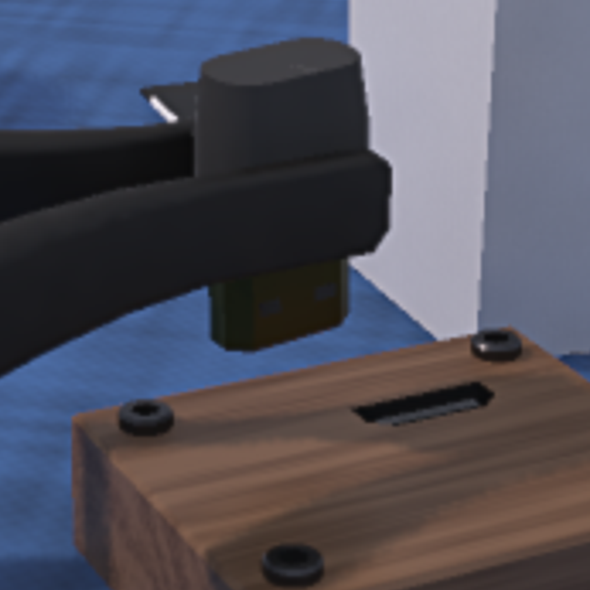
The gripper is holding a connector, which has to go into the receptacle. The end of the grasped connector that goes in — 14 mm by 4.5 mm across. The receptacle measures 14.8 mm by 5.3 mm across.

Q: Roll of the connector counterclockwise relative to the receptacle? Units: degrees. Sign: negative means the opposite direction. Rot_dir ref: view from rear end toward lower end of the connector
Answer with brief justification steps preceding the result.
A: Across its lower end, its midline runs from (222, 350) to (346, 314)
Matched to the receptacle, that would run from (219, 347) to (350, 316)
So it's rolled about 6° counterclockwise
=> +6
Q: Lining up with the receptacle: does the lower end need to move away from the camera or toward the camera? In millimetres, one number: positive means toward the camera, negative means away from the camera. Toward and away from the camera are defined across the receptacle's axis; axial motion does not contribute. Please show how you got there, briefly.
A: Lower end at (285, 332), receptacle at (428, 405)
Gap along the axis ≈ 9.7 mm
Pushed straight in, it lands at (283, 423)
Its miss has a component of 22.9 px toward the camera
Scale that way ≈ 4.57 px/mm
Offset = 22.9 / 4.57 = 5.0 mm
=> -5.0
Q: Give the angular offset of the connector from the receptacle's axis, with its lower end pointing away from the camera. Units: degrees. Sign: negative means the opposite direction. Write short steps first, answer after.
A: If it were straight, the connector would be seen about 65° from end-on
It's seen about 64° from end-on
Its rear end leans 65 - 64 = 1° toward the camera, so its lower end points away from the camera
=> +1
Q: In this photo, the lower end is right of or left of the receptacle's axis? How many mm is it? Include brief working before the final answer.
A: Lower end at (285, 332), receptacle at (428, 405)
Gap along the axis ≈ 9.7 mm
Pushed straight in, it lands at (283, 423)
Its miss has a component of 143.9 px left
Scale that way ≈ 10.24 px/mm
Offset = 143.9 / 10.24 = 14.1 mm
=> left, 14.1 mm
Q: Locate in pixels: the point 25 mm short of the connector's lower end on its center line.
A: (281, 83)
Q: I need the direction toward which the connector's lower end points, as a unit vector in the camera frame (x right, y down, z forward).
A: [0.01, 0.90, 0.43]
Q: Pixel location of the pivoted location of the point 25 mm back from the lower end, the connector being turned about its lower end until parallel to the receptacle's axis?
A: (290, 81)
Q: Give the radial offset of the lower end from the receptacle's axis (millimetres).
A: 14.9 mm
